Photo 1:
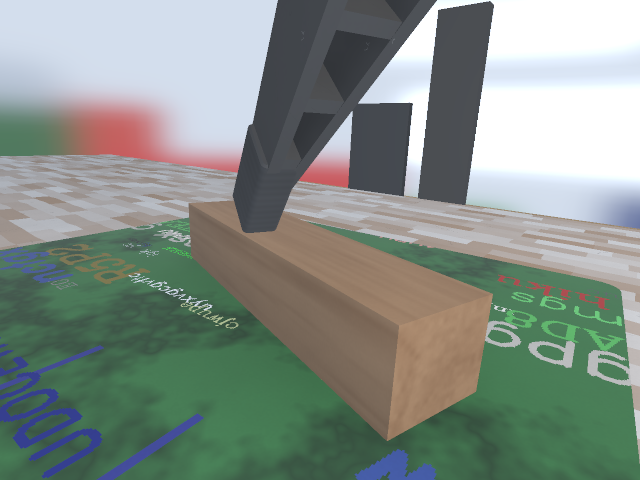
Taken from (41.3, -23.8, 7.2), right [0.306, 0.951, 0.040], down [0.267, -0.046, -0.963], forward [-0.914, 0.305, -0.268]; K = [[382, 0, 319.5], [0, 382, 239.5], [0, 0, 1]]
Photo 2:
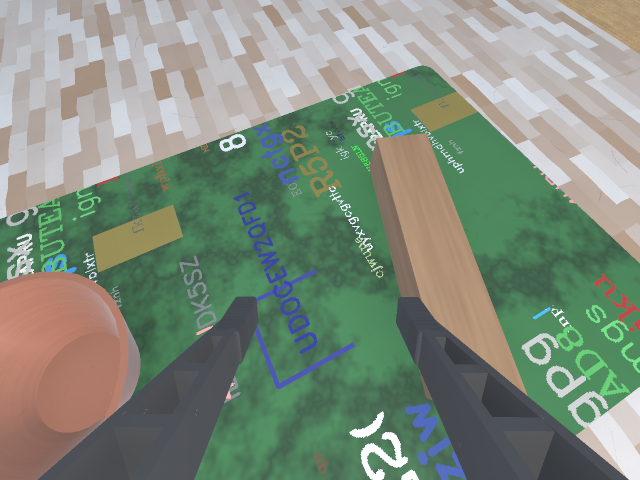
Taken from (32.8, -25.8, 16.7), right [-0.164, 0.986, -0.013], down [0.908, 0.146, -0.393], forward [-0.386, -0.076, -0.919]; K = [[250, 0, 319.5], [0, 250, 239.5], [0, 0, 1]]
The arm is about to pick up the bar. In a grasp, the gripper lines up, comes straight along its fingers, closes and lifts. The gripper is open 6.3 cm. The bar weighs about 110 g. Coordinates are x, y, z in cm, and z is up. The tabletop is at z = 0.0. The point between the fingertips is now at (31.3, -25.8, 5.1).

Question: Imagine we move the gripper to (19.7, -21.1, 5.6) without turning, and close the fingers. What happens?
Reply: The fingers miss it, and close on air.

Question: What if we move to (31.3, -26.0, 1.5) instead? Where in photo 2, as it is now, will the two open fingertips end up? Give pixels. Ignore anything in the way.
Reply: (269, 317) and (377, 318)

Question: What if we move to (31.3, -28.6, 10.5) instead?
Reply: (106, 264) and (346, 264)

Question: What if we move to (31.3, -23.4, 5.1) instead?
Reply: (310, 319) and (452, 319)

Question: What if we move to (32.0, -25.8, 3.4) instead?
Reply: (262, 329) and (386, 330)

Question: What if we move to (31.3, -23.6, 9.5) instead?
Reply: (297, 302) and (519, 303)

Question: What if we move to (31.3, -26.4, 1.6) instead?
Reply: (263, 316) and (371, 316)

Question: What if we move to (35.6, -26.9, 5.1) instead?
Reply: (201, 417) and (363, 418)
